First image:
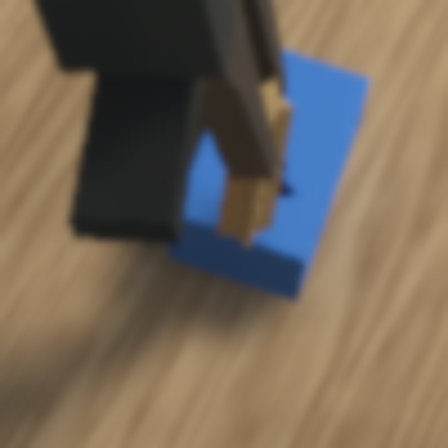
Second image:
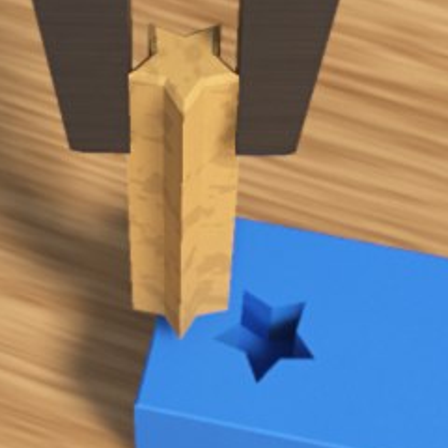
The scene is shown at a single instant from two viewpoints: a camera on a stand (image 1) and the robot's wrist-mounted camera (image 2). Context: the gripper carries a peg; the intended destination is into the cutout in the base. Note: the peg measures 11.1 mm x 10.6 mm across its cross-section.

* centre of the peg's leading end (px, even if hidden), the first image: [242, 224]
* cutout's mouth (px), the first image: [267, 183]
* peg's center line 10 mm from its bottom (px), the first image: [246, 199]
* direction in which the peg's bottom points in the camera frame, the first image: [-0.05, 0.65, 0.76]
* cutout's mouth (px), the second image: [266, 334]
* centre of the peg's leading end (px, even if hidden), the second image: [180, 297]
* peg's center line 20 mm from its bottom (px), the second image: [182, 211]
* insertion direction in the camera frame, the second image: [-0.03, 0.56, 0.83]
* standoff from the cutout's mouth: 1.5 mm
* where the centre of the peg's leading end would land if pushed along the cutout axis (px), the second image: [180, 303]
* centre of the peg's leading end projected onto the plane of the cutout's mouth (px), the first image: [241, 227]
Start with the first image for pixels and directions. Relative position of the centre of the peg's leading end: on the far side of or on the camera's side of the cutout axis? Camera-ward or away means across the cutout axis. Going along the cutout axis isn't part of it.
camera's side
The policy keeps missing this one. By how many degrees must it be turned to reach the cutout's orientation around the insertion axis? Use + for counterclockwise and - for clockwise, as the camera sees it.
-12°
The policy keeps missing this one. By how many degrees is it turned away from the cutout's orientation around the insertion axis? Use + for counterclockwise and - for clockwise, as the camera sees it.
12°
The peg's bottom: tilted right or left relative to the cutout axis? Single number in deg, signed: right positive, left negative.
0
